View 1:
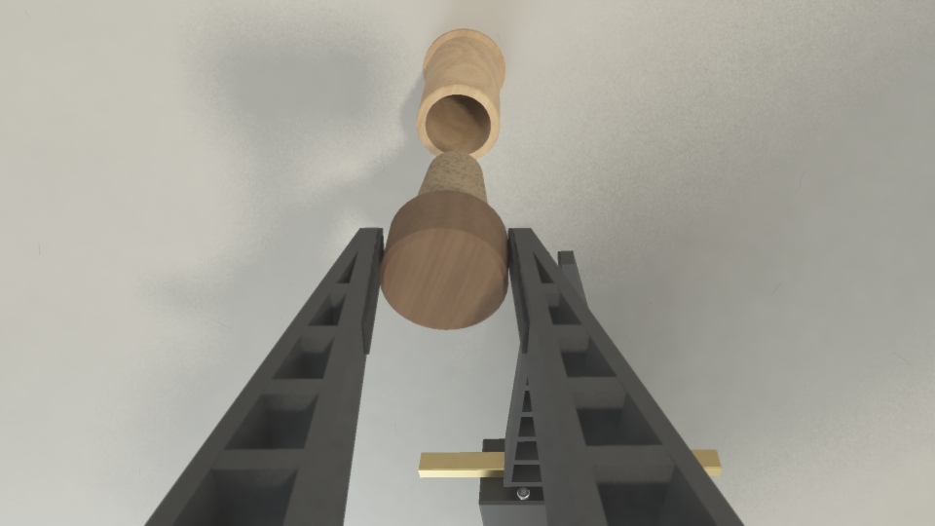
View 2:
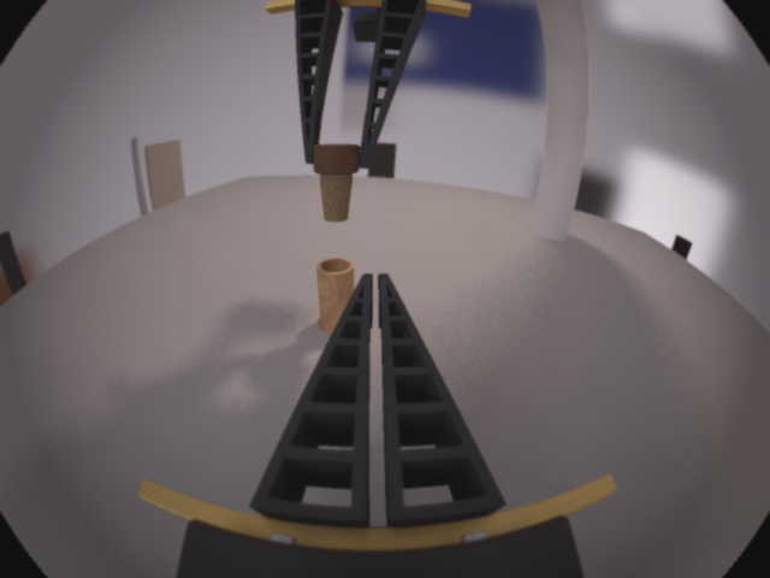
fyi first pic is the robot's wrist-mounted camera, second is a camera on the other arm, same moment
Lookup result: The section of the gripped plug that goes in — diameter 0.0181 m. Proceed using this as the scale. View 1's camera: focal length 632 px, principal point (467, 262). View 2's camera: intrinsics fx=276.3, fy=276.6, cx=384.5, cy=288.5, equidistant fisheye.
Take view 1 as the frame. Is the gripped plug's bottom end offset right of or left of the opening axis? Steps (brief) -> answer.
Tip at (455, 176), opening at (458, 126)
Gap along the axis ≈ 30.2 mm
Pushed straight in, it lands at (460, 125)
Its miss has a component of 2.4 px right
Scale that way ≈ 3.49 px/mm
Offset = 2.4 / 3.49 = 0.7 mm
=> right
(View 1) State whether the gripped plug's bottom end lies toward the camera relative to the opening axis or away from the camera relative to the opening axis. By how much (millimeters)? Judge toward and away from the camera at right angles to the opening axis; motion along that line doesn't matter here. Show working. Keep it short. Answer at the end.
View 1: tip at (455, 176), opening at (458, 126)
View 2: tip at (336, 218), opening at (335, 265)
Let g be the gap along the axis, d the offset away from view 1's camera, and s the offset to the right in view 1
s ≈ 0.7 mm
In view 1 it looks 12.2 mm out along the axis: 0.42 g + 0.91 d = 12.2
In view 2 it looks 27.2 mm out along the axis: 0.9 g - 0.41 d - 0.16 s = 27.2
Solving: g = 30.1 mm, d = -0.5 mm
=> toward, 0.5 mm
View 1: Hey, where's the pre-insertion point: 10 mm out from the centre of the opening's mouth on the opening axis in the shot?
(456, 141)
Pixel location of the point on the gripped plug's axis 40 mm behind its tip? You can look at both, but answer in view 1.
(444, 274)
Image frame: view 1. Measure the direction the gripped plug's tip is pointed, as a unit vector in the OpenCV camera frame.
[0.04, -0.60, 0.80]
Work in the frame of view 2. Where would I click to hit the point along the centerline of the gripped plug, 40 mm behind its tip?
(336, 150)
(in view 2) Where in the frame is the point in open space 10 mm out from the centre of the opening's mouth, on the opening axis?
(335, 250)
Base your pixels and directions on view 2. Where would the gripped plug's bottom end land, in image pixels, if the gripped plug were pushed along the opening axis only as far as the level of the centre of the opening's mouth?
(336, 265)
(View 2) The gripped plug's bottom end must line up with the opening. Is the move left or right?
left
